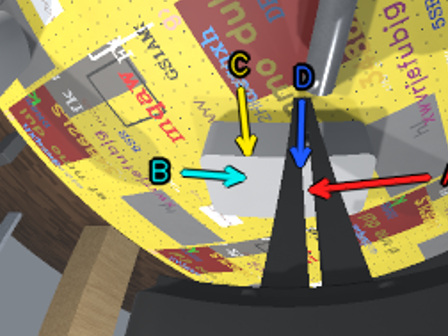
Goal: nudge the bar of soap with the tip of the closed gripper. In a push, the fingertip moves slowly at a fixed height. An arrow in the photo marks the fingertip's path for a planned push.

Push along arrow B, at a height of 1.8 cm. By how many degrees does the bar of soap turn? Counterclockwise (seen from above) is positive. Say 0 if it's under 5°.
0
